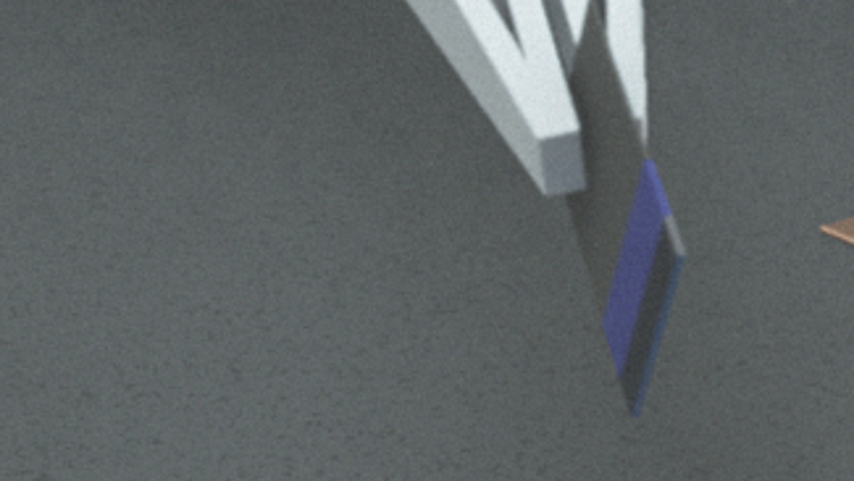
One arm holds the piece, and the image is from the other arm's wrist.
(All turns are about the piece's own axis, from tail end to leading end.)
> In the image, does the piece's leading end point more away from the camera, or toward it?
toward

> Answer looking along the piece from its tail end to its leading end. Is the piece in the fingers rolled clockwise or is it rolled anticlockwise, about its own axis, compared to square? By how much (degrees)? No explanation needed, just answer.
14° anticlockwise

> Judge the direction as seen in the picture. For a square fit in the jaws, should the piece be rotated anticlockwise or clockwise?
anticlockwise

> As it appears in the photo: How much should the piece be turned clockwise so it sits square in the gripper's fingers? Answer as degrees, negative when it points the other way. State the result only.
-14
